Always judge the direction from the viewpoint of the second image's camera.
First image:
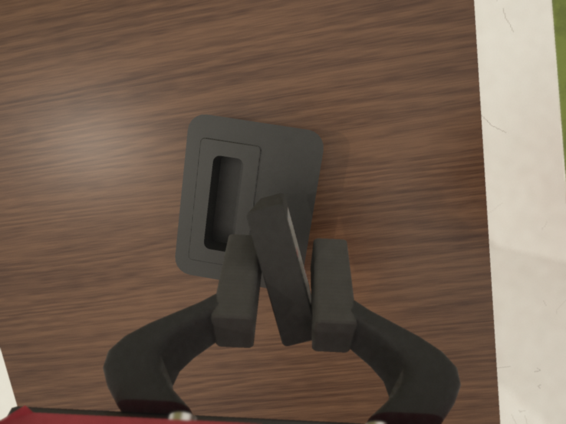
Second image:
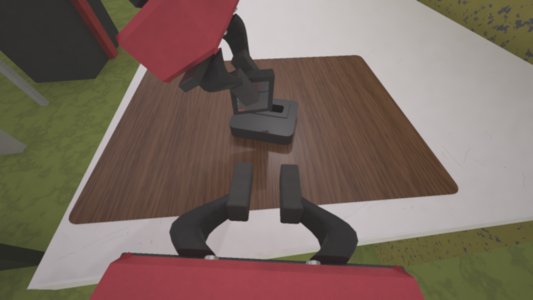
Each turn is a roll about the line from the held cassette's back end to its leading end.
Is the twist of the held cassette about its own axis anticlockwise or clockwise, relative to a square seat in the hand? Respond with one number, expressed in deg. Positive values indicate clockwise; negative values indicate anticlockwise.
-18

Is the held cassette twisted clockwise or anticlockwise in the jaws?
anticlockwise
